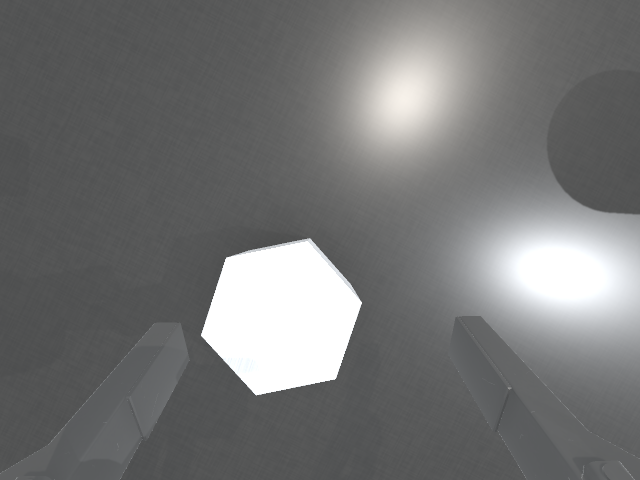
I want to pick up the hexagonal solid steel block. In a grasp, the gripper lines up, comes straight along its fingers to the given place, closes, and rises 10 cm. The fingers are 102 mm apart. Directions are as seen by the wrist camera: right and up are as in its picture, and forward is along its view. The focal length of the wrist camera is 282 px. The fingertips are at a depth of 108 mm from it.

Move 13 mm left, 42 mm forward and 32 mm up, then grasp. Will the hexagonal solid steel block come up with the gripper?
No

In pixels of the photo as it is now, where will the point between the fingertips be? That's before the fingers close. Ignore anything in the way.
(294, 250)

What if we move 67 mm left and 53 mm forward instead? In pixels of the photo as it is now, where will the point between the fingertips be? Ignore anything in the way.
(202, 306)

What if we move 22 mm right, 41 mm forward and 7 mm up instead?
(360, 297)

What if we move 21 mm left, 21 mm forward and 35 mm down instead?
(272, 399)

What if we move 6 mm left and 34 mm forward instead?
(307, 315)

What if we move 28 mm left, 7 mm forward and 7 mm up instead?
(249, 316)

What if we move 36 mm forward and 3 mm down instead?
(319, 318)

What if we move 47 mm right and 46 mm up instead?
(440, 219)
